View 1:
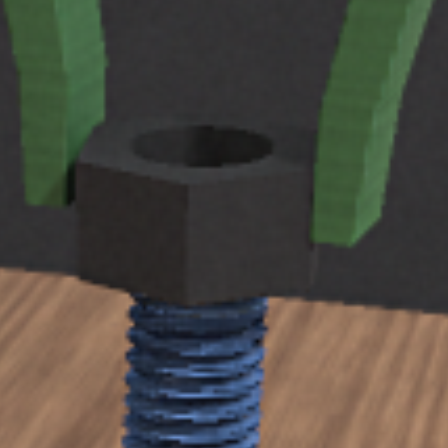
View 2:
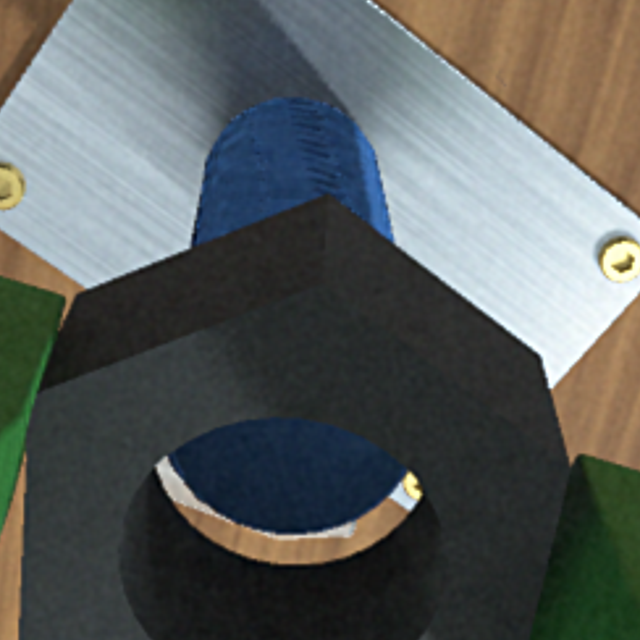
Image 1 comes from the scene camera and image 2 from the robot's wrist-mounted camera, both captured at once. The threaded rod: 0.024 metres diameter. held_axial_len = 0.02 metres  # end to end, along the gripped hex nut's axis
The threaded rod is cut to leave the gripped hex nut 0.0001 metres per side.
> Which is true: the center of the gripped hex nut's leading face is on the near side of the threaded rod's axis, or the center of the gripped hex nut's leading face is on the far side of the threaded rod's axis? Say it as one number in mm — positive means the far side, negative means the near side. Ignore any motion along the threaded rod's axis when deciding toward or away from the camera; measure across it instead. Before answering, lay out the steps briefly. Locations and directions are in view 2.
View 2: leading end at [292, 443], threaded rod at [292, 424]
View 1: leading end at [200, 264], threaded rod at [199, 286]
Let g be the gap along the axis, d the offset away from view 2's camera, and s the offset to the right in view 2
s ≈ 0.0 mm
In view 2 it looks 1.6 mm out along the axis: 0.42 g + 0.91 d = 1.6
In view 1 it looks 3.5 mm out along the axis: 0.95 g - 0.3 d + 0.01 s = 3.5
Solving: g = 3.7 mm, d = 0.1 mm
=> +0.1
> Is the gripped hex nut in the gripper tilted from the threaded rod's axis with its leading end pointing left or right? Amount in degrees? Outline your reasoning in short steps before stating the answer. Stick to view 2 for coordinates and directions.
Leading end at [292, 443]
20 mm back along its center line: [282, 563]
If it were straight, that would be at [293, 560]
The difference has a component of 11.2 px left
At about 13.51 px/mm, that's 11.2 / 13.51 = 0.8 mm
Its rear end leans asin(0.8 / 20) = 2° that way, so its leading end points right
=> 2 degrees right
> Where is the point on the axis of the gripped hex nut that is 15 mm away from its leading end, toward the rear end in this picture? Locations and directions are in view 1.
[201, 177]
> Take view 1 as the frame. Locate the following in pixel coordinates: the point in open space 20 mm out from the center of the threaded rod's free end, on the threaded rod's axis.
[205, 170]
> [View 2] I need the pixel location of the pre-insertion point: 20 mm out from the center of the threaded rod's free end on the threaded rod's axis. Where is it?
[292, 535]
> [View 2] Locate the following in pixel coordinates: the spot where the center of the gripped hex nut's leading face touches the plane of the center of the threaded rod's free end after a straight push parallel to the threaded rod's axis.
[292, 424]
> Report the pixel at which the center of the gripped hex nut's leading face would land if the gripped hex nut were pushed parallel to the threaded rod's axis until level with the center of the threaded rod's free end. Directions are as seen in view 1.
[199, 286]
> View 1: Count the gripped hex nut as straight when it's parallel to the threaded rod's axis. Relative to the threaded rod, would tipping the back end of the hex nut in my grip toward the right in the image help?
Yes
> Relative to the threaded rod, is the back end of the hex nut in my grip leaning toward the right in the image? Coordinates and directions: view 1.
No
